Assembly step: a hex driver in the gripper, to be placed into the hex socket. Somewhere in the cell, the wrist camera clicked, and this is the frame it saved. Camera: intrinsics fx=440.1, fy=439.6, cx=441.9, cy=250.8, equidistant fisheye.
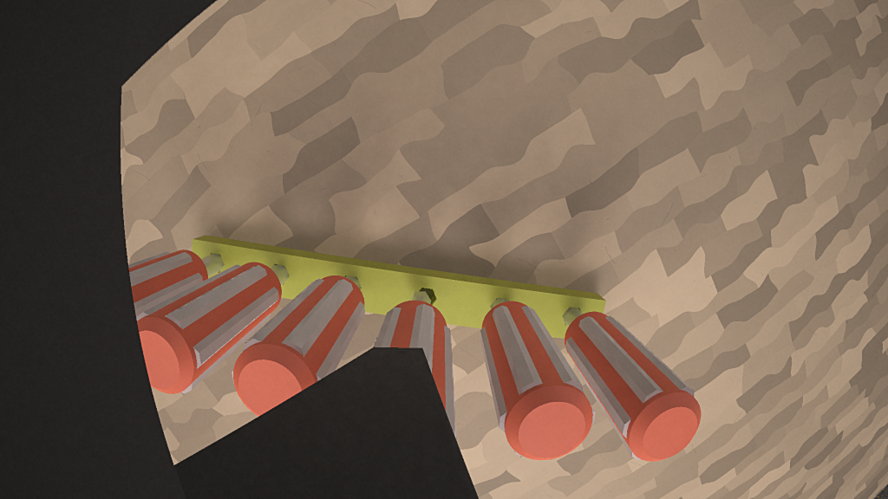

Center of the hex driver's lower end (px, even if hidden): (420, 300)
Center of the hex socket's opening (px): (425, 297)
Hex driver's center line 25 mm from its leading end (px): (417, 317)
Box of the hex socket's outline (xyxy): [415, 287, 435, 306]
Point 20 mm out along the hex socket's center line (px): (424, 310)
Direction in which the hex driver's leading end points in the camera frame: [0.00, -0.18, 0.98]
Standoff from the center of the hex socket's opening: 6.1 mm
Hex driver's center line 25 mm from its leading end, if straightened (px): (417, 317)
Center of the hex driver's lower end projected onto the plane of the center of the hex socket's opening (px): (420, 296)
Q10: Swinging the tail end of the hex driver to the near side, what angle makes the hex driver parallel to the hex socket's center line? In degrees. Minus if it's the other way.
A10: 0.0
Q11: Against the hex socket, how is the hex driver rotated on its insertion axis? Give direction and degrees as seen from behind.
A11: Anticlockwise 8.5°
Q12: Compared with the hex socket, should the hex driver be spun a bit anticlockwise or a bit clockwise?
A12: clockwise
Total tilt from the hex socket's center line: 0.0 degrees
